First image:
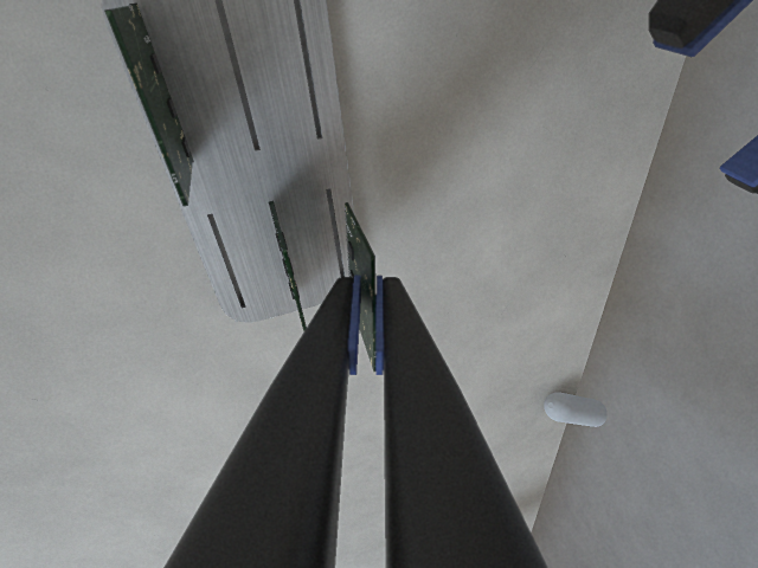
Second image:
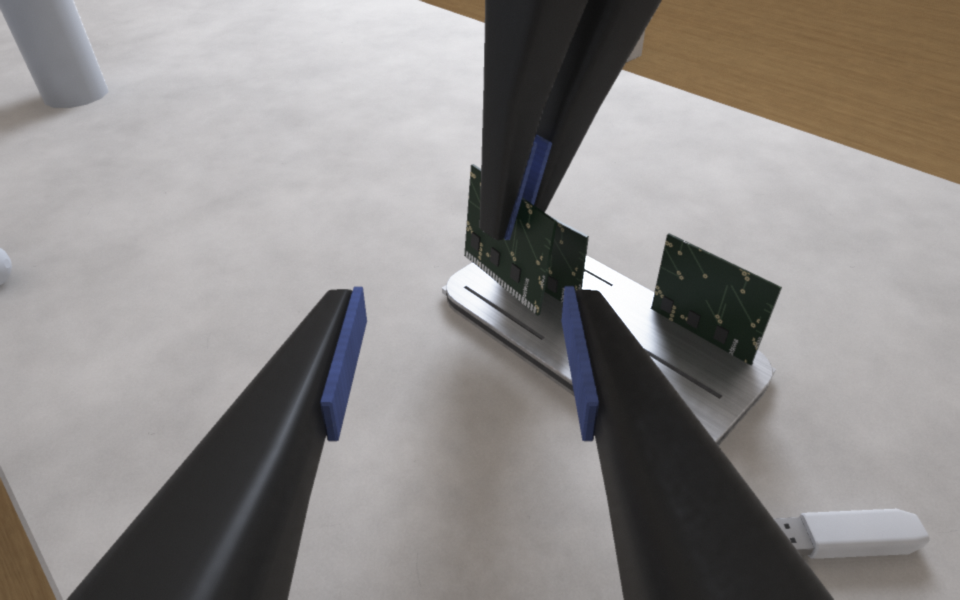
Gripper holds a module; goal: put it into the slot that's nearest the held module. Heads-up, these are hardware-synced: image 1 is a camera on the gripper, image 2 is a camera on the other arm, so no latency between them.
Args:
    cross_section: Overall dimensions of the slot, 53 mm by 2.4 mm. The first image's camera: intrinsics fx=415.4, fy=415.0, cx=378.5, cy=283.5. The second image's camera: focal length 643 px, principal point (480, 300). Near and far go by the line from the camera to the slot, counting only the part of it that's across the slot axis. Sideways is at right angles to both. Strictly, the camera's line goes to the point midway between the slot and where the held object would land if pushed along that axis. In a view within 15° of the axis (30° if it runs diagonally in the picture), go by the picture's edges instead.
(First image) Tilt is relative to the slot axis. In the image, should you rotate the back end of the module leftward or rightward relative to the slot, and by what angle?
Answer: Rightward, 3°

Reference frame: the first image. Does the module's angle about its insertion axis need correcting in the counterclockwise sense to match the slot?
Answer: Yes.

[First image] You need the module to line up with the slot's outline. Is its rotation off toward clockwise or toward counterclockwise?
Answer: It's off toward clockwise.

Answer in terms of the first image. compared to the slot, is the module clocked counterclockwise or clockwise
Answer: clockwise

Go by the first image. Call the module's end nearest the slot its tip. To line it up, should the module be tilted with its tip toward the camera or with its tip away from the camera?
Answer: Tilt it 4° with its tip toward the camera.

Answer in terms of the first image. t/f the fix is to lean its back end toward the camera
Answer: false

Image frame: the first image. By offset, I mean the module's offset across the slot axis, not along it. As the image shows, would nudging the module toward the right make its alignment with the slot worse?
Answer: Yes

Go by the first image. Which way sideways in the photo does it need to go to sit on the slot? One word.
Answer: left
